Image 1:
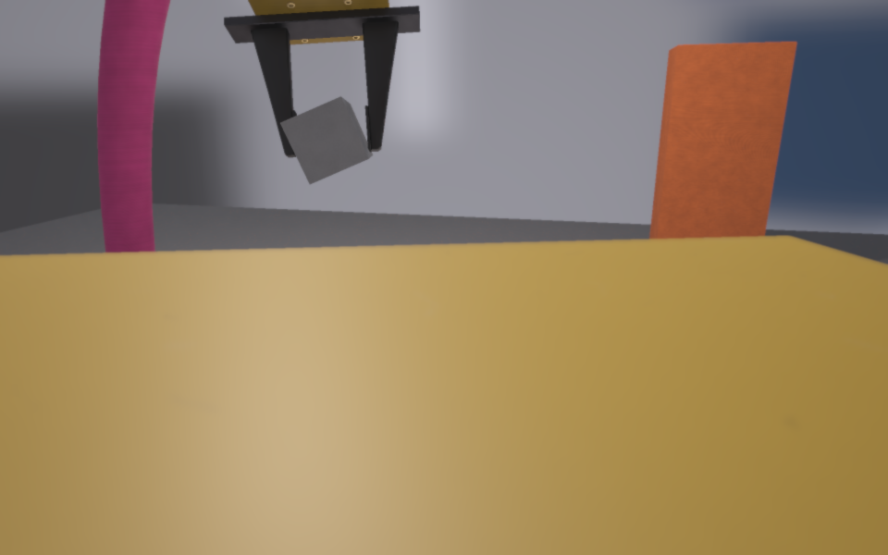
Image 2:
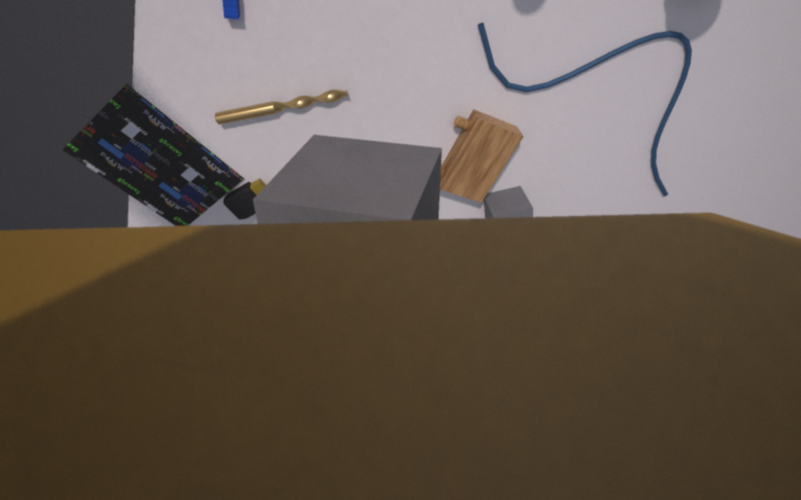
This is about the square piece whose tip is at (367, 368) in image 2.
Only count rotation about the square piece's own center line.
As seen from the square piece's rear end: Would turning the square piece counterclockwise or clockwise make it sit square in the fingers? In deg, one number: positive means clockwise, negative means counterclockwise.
-19

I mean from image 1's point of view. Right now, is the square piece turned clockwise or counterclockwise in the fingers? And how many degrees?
19° counterclockwise
